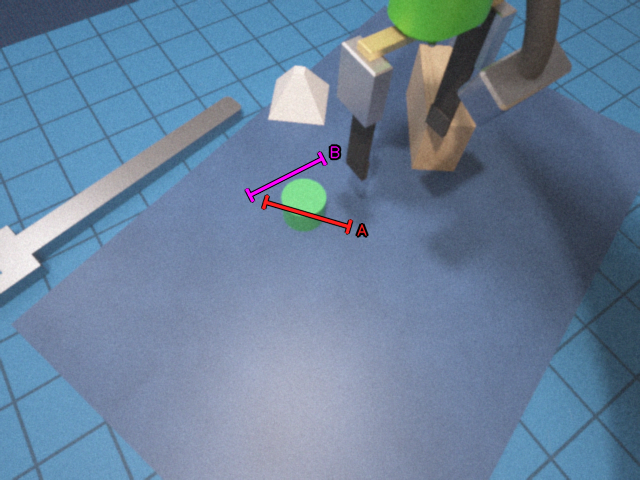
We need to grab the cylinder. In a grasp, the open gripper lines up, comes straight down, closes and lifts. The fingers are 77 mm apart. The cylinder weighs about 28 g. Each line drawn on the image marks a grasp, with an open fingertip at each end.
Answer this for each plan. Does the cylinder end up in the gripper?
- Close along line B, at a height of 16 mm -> No
